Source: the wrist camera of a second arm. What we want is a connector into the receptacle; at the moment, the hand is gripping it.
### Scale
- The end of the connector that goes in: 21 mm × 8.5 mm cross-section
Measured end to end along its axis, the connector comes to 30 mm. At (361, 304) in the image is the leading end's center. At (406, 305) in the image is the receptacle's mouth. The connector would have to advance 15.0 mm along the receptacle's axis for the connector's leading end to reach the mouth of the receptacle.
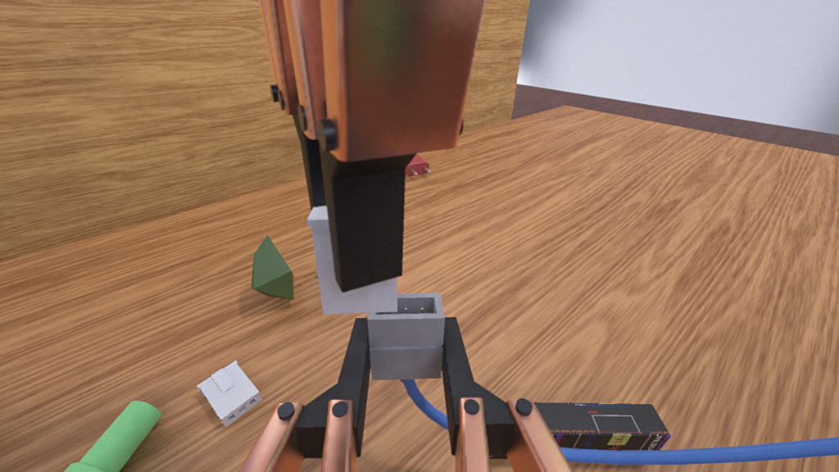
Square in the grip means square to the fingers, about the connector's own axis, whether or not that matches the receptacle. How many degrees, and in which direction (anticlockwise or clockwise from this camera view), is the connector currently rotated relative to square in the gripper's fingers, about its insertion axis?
23°, clockwise

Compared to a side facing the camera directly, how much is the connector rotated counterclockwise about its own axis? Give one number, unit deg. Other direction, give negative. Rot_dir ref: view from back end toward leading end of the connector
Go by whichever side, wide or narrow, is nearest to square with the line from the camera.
-7

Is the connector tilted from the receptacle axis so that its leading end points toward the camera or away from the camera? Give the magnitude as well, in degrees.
0°

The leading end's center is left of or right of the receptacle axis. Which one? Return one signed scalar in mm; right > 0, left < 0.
-14.4

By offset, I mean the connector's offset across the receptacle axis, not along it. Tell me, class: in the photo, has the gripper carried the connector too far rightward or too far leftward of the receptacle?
It has carried it too far leftward.

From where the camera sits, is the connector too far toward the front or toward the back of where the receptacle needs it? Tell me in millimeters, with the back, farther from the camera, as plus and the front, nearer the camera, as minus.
-16.6 mm

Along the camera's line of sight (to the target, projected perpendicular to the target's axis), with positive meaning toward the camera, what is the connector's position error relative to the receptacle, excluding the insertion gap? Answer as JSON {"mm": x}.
{"mm": 16.6}
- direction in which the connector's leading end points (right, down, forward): [-0.01, 0.89, 0.45]
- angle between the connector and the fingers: 2°
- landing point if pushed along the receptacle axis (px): (364, 341)
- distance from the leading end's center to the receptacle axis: 22.0 mm
